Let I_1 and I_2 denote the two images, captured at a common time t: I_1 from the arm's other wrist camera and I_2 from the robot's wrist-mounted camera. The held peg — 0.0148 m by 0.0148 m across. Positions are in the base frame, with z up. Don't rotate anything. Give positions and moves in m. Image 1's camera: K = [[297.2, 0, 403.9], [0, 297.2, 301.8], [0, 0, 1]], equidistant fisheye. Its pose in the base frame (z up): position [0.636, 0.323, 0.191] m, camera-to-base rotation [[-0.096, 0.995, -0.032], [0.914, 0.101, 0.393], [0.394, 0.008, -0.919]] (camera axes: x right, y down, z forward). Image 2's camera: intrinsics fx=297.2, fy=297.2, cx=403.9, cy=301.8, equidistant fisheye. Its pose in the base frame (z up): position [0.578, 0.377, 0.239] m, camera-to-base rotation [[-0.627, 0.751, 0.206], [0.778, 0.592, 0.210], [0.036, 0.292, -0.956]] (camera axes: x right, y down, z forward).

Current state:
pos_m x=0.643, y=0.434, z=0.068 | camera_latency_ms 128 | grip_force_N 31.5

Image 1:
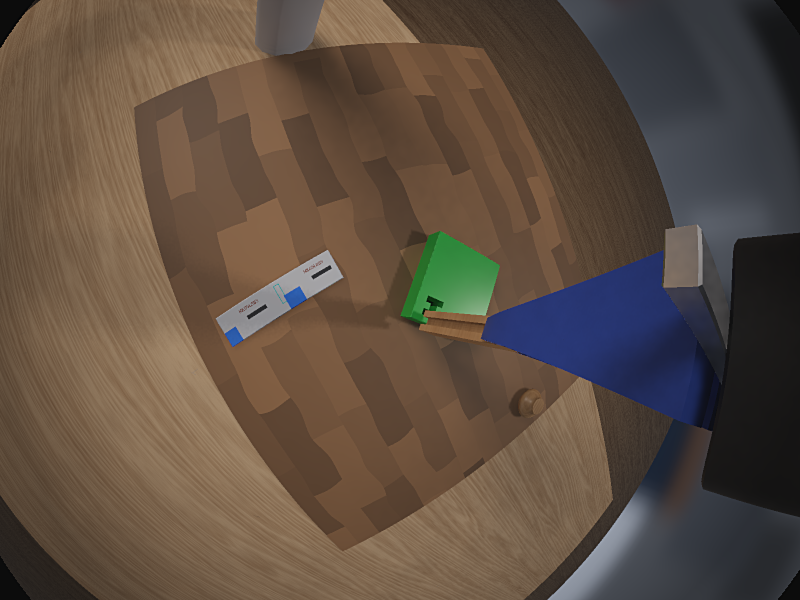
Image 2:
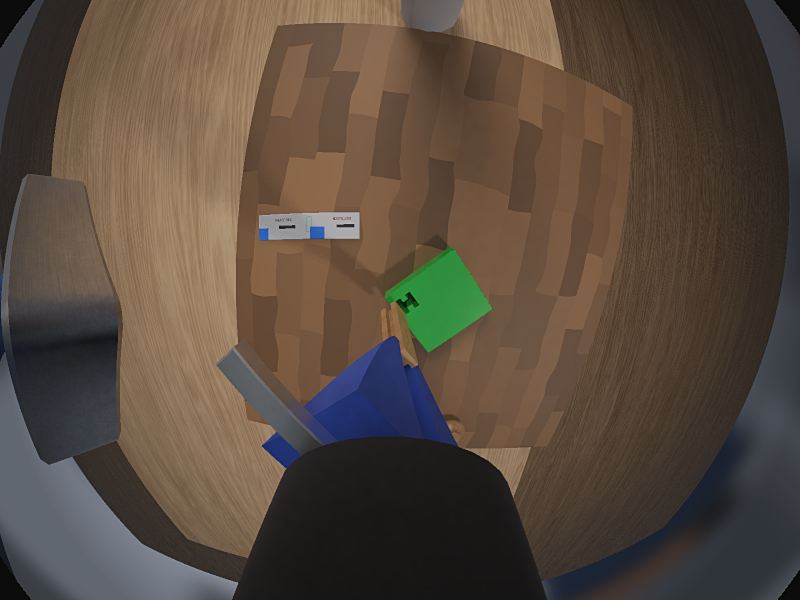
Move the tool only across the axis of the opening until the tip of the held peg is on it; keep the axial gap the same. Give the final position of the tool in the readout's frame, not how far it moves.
x=0.631, y=0.441, z=0.068
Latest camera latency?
128 ms
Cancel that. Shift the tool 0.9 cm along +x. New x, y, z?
x=0.652, y=0.434, z=0.068
